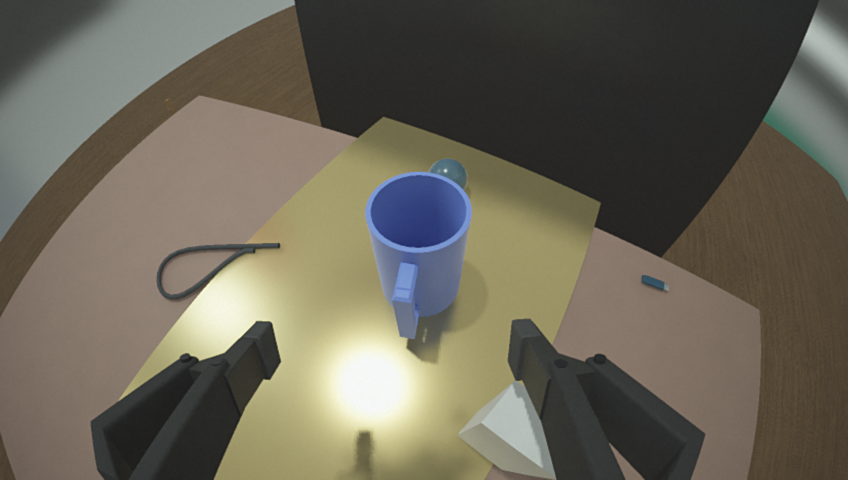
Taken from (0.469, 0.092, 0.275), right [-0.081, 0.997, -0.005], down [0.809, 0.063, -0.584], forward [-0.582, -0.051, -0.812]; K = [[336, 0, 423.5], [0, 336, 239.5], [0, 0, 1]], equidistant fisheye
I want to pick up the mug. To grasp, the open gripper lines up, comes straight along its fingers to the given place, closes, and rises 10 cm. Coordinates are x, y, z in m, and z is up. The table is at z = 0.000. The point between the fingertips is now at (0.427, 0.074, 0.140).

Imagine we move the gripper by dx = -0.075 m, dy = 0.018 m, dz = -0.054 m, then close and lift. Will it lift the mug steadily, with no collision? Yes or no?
Yes

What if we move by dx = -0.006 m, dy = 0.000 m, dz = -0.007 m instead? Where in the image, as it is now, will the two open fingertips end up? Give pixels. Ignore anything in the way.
(286, 334) and (505, 333)

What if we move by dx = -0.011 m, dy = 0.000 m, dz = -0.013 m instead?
(292, 330) and (502, 328)

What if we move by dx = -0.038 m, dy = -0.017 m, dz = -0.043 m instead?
(294, 302) and (462, 301)

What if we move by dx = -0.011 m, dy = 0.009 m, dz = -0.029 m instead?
(318, 343) and (513, 340)

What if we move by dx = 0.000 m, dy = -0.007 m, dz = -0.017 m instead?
(278, 351) and (486, 352)

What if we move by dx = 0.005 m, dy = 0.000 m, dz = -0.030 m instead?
(297, 370) and (496, 370)

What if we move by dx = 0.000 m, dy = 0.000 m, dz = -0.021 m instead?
(293, 356) and (499, 355)

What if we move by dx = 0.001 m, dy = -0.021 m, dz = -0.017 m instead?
(253, 349) and (456, 354)
